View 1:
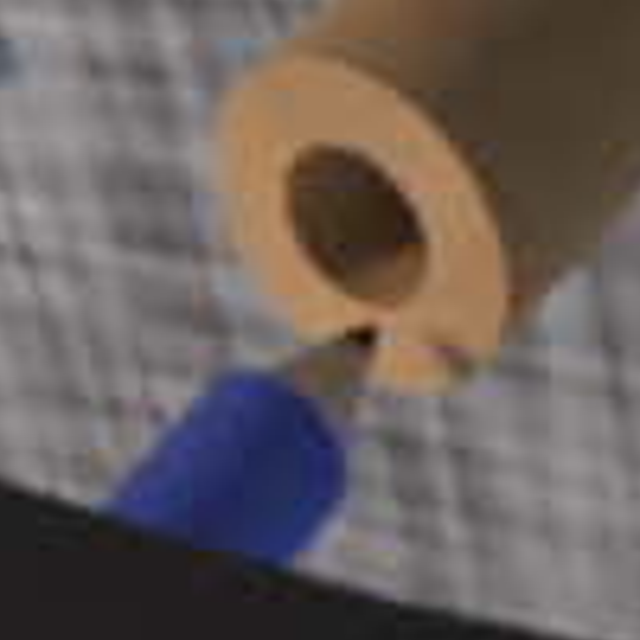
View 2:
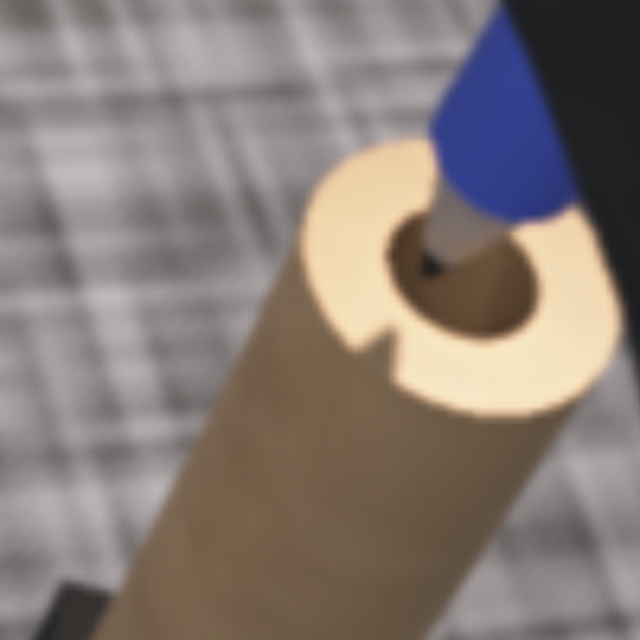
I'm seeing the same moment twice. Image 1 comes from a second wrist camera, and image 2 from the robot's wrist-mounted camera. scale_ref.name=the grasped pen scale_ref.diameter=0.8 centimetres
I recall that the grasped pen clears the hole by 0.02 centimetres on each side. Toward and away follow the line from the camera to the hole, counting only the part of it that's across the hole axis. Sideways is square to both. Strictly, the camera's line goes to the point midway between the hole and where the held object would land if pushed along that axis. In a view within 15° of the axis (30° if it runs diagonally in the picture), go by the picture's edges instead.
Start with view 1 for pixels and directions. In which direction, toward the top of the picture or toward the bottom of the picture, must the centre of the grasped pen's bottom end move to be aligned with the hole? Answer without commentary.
up

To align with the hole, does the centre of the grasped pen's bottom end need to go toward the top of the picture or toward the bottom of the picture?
up

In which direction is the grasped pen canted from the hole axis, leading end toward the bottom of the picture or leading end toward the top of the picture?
up

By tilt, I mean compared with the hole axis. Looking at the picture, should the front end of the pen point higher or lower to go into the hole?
lower

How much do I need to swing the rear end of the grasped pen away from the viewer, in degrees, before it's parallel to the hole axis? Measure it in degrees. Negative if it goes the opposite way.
5

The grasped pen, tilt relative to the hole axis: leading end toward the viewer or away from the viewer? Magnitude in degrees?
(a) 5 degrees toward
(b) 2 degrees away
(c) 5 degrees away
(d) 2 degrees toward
c
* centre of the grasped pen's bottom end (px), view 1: (372, 329)
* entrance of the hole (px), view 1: (355, 227)
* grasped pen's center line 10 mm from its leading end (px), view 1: (272, 447)
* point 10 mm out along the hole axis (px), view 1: (239, 337)
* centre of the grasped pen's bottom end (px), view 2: (427, 272)
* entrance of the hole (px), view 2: (463, 273)
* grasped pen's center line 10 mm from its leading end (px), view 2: (506, 153)
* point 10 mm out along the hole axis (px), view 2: (535, 139)
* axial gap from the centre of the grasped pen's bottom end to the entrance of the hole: 2.5 mm
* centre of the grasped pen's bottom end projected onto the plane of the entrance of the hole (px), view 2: (410, 304)
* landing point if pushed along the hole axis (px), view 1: (399, 302)
